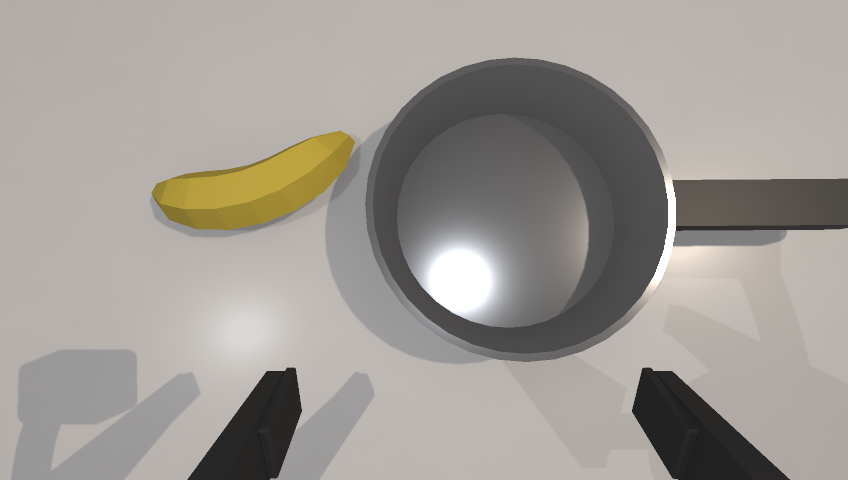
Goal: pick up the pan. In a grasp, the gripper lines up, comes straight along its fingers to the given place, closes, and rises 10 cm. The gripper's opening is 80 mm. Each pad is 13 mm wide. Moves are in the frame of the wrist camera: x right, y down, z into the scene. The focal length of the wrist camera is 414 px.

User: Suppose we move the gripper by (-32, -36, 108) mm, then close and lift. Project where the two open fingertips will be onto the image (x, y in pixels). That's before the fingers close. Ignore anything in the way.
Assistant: (301, 239) and (461, 239)

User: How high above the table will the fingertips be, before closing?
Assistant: 20 mm

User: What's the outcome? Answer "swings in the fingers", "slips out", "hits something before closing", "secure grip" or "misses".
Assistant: swings in the fingers

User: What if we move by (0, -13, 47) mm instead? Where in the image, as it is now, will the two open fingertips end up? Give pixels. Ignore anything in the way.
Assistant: (339, 303) and (567, 303)

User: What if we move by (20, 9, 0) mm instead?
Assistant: (385, 428) and (721, 428)

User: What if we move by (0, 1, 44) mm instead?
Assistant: (338, 344) and (570, 345)

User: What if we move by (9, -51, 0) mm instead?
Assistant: (338, 175) and (674, 175)
